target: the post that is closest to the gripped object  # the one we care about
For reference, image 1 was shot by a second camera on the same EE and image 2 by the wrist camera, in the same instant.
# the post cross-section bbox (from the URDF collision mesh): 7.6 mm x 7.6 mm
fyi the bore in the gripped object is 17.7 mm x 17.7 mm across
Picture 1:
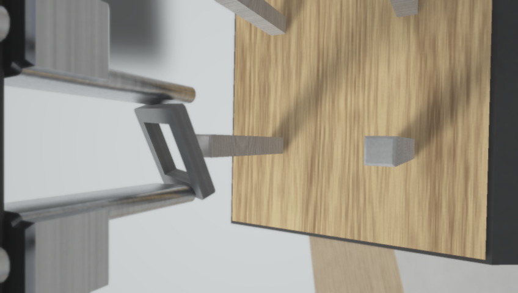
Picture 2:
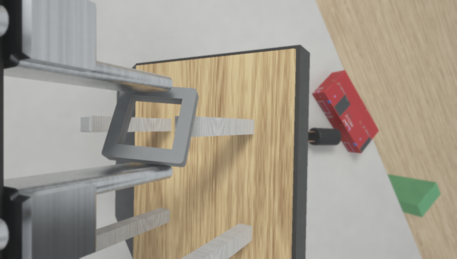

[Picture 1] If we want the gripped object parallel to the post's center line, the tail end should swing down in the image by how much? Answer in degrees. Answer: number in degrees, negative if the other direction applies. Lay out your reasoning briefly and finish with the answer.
Leading end at [179, 145]
10 mm back along its center line: [148, 160]
If it were straight, that would be at [153, 145]
The difference has a component of 14.8 px down in the image
At about 3.67 px/mm, that's 14.8 / 3.67 = 4.0 mm
Its tail end leans asin(4.0 / 10) = 24° that way, so its leading end points up in the image
=> -24
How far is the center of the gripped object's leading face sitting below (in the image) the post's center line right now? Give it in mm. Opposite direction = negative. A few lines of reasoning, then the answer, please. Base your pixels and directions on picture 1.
Leading end at [179, 145], post at [200, 145]
Gap along the axis ≈ 12.2 mm
Pushed straight on, it lands at [205, 145]
Its miss has a component of 0.0 px up in the image
Scale that way ≈ 3.07 px/mm
Offset = 0.0 / 3.07 = 0.0 mm
=> 0.0
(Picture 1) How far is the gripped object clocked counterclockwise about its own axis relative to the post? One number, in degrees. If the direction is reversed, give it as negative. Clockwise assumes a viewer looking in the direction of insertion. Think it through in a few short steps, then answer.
Across its leading end, its midline runs from [163, 103] to [194, 184]
Matched to the post, that would run from [163, 103] to [193, 184]
So it's rolled about 1° counterclockwise
=> 1
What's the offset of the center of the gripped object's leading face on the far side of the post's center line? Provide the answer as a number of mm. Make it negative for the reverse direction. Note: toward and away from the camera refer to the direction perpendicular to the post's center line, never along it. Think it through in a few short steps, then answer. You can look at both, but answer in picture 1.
Picture 1: leading end at [179, 145], post at [200, 145]
Picture 2: leading end at [154, 126], post at [181, 126]
Let g be the gap along the axis, d the offset away from picture 1's camera, and s the offset downward in picture 1
s ≈ 0.0 mm
In picture 1 it looks 6.2 mm out along the axis: 0.62 g + 0.78 d = 6.2
In picture 2 it looks 8.9 mm out along the axis: 0.62 g - 0.79 d + 0.01 s = 8.9
Solving: g = 12.2 mm, d = -1.7 mm
=> -1.7
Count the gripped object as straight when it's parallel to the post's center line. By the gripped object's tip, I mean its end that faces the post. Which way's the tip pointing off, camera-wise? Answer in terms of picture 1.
Toward the camera.
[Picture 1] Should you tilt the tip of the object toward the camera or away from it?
away
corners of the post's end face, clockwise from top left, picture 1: [193, 136], [208, 136], [208, 155], [193, 154]
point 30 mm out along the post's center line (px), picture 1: [125, 146]
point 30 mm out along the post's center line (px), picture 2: [114, 125]
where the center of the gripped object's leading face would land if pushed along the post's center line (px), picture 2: [177, 126]
